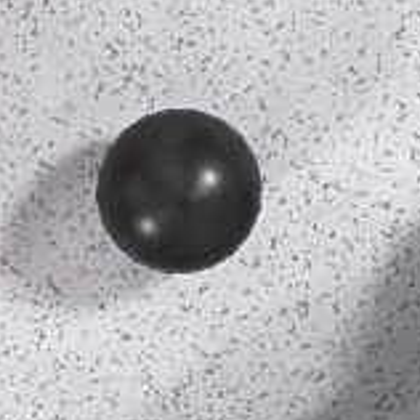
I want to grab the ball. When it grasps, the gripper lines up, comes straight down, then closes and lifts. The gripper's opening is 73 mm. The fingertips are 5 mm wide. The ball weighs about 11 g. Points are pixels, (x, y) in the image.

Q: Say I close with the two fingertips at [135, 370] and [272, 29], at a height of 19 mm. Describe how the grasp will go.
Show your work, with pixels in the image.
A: Way in: clear.
The fingers overlap it by 14 mm from their tips.
Width at the pads: 31 mm
Once gripped, the pads press on it about 20° from head-on.
Weight: about 11 g
Center of mass: [179, 191], 5 mm horizontally from the middle of where it's gripped
The pads can hold that.
Answer: It's held firmly, and lifts cleanly.
